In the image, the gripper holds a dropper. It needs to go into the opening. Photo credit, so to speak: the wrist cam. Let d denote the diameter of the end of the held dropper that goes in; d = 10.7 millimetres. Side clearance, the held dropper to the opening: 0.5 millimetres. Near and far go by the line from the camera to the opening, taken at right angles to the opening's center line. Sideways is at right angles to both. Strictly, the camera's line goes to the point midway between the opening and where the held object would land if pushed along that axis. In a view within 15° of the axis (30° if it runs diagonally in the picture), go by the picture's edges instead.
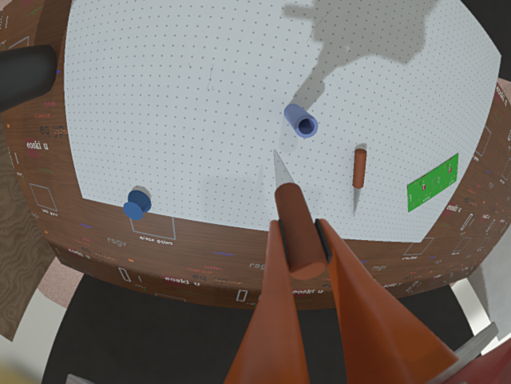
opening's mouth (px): (306, 126)
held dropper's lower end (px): (274, 150)
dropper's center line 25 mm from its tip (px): (280, 170)
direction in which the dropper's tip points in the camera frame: [-0.05, -0.61, 0.79]
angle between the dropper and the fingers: 4.1°
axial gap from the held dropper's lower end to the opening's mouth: 9.0 mm
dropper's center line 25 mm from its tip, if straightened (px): (279, 167)
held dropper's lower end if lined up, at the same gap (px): (309, 130)
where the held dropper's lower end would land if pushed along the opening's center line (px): (273, 146)
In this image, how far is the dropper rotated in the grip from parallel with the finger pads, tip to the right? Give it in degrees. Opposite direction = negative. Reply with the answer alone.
-1.8
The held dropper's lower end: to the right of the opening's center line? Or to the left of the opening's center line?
left
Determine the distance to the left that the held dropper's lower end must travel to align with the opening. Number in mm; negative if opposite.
-27.2
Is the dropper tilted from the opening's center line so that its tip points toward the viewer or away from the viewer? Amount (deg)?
4.1° toward
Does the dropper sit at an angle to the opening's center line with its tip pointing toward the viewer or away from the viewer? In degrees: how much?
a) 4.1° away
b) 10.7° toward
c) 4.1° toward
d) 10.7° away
c
